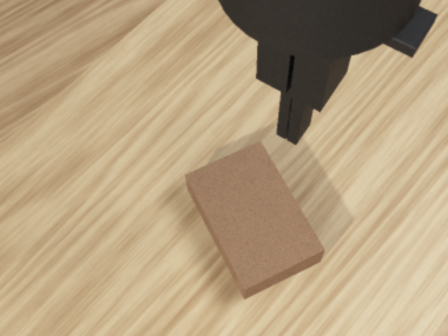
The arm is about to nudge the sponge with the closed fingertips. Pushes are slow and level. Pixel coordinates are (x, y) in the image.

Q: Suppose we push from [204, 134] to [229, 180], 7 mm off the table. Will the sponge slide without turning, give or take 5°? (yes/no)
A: yes
